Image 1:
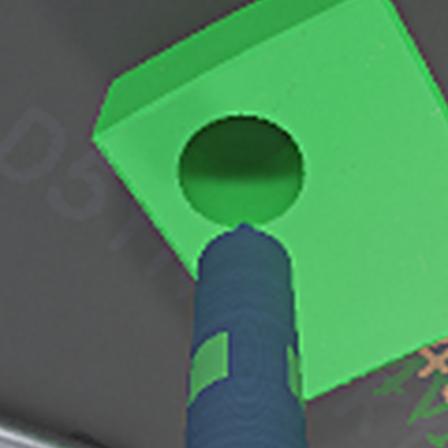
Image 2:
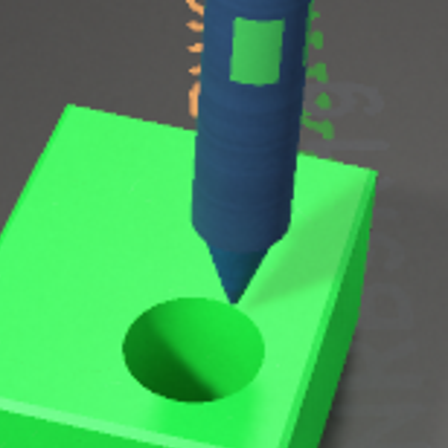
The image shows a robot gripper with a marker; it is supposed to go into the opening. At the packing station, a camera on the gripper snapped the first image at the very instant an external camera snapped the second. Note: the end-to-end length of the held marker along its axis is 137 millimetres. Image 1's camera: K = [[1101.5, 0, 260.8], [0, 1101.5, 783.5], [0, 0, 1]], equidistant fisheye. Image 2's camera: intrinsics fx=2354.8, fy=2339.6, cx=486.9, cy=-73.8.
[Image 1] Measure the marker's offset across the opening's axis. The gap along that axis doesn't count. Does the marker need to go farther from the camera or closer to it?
Closer to the camera, by 9 mm.

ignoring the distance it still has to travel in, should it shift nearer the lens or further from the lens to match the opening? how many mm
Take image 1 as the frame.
nearer the lens, 9 mm
